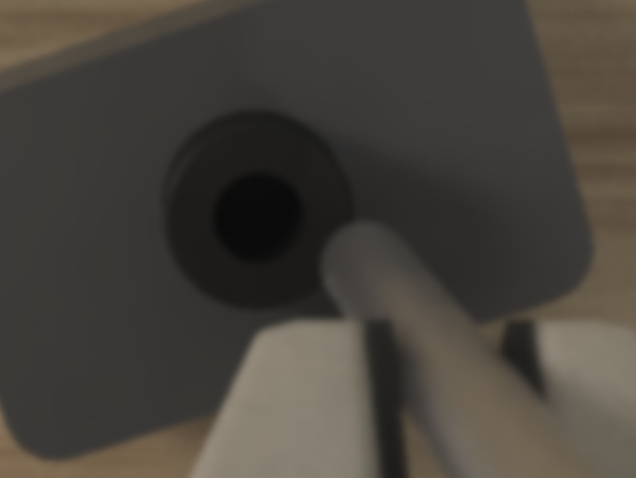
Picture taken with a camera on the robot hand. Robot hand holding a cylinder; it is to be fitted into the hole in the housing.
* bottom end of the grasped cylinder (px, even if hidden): [363, 262]
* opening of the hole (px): [258, 218]
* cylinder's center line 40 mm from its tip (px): [489, 434]
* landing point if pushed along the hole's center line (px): [344, 229]
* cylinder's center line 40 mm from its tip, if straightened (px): [445, 417]

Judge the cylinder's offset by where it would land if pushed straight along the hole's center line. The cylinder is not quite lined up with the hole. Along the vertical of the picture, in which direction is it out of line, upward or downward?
Downward

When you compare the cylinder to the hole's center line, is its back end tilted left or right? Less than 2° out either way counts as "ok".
right

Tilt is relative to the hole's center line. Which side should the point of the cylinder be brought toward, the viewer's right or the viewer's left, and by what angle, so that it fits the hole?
The viewer's right, 3.2°

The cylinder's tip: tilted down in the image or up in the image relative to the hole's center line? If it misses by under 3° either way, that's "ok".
ok

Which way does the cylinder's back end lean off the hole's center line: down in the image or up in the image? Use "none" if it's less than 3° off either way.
none

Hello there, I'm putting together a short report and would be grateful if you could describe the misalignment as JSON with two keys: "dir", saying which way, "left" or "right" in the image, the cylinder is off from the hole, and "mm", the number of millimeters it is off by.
{"dir": "right", "mm": 7}
